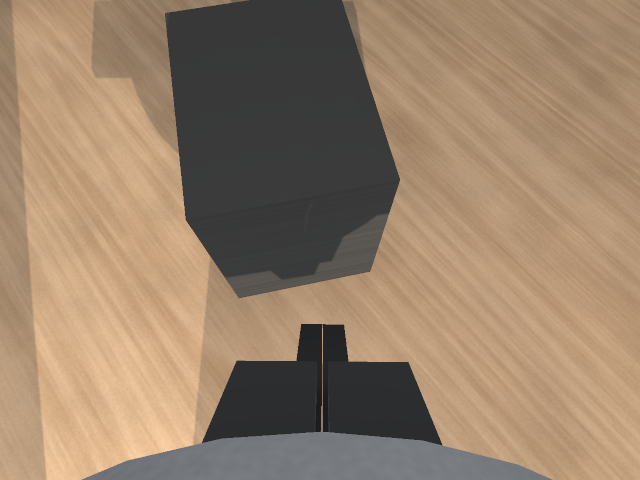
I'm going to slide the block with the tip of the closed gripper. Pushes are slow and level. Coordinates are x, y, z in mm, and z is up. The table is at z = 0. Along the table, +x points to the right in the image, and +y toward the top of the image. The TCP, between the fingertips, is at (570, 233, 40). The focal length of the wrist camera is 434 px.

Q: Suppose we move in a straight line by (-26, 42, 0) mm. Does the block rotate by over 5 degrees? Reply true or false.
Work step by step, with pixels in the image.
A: The push goes from (322, 354) to (240, 220).
In the image, it goes mostly up.
The center of mass is at (282, 160). Projected to the push's height, it's at (281, 154).
The push's line passes left of the center of mass.
Pushing up, left of the center of mass, turns it clockwise.
Answer: true
